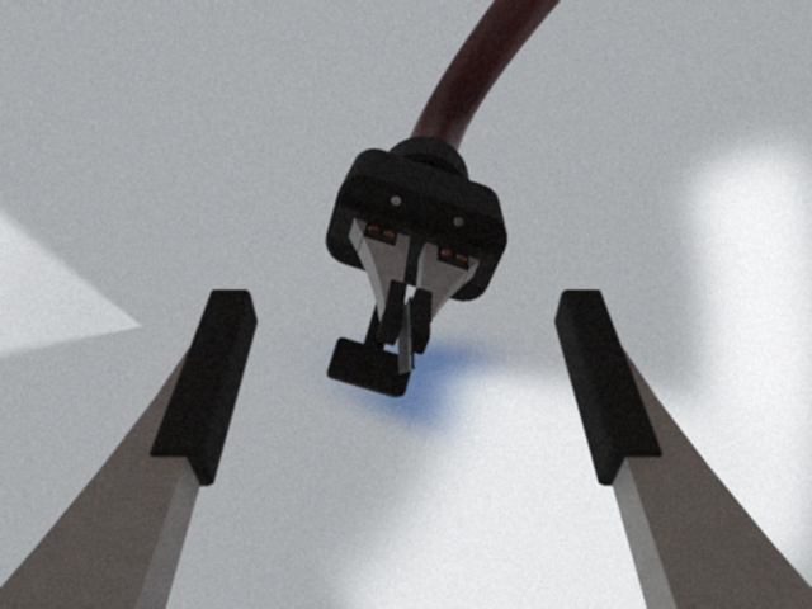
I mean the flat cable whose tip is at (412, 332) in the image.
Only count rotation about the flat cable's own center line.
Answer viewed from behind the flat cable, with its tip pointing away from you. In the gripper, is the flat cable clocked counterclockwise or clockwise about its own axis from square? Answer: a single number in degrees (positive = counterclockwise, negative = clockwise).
-19
